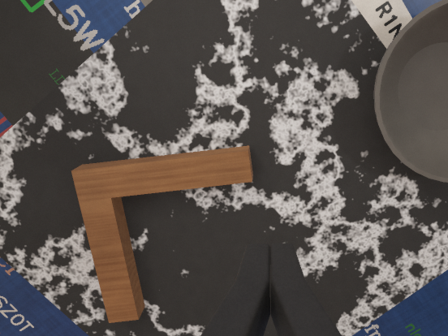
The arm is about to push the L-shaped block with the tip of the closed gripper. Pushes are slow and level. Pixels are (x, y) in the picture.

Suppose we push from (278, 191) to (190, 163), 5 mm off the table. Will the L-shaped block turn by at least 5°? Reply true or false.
true
